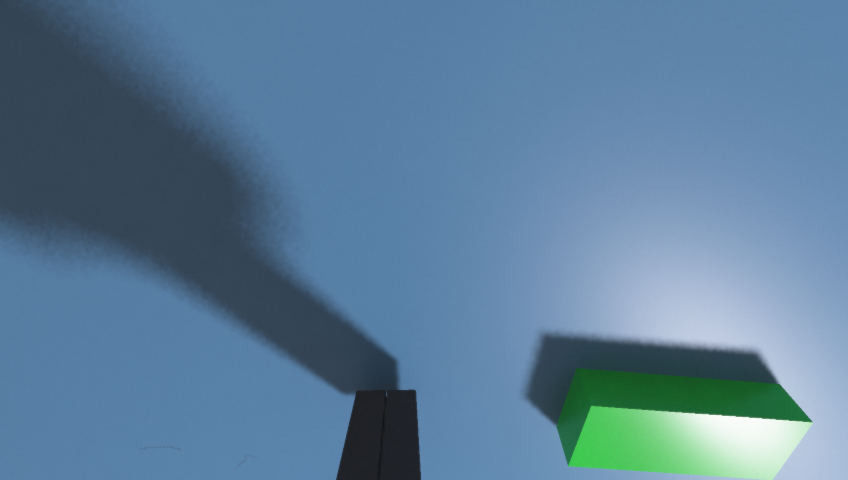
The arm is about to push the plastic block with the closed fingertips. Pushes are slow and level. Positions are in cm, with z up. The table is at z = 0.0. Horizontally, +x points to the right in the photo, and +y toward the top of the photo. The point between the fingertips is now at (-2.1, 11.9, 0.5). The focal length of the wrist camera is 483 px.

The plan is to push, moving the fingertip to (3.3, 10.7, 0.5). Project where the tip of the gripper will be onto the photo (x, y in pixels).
(606, 440)

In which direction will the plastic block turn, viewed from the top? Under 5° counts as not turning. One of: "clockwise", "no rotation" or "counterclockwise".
counterclockwise
